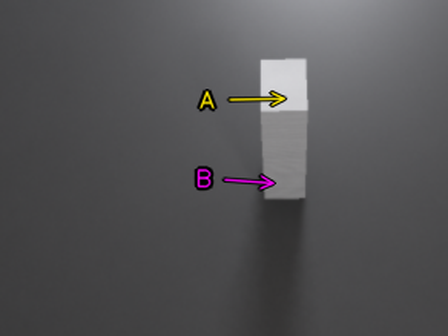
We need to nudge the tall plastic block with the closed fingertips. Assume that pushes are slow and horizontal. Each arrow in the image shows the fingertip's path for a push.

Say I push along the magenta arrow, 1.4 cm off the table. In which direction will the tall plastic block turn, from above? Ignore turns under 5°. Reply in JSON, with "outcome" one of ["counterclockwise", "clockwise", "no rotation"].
{"outcome": "counterclockwise"}
